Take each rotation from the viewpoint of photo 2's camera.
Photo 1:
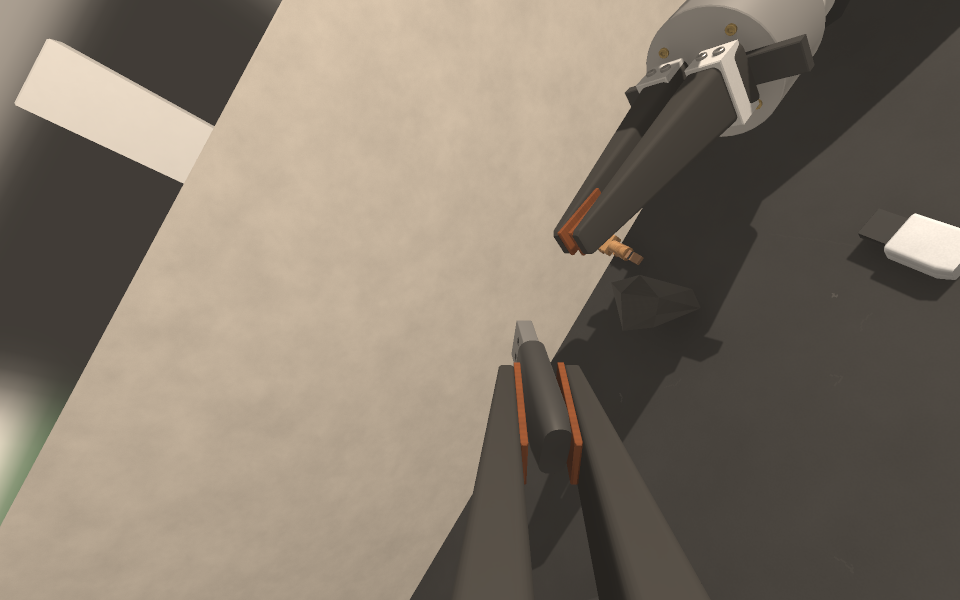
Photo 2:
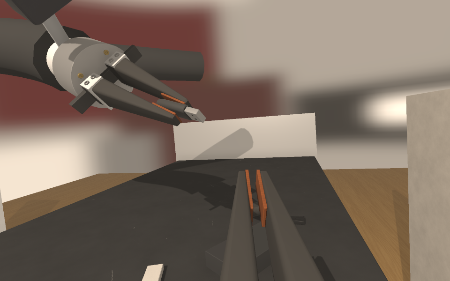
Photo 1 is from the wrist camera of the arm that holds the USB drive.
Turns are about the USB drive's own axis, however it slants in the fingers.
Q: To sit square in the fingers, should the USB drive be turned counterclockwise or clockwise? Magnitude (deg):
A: Clockwise, 6°
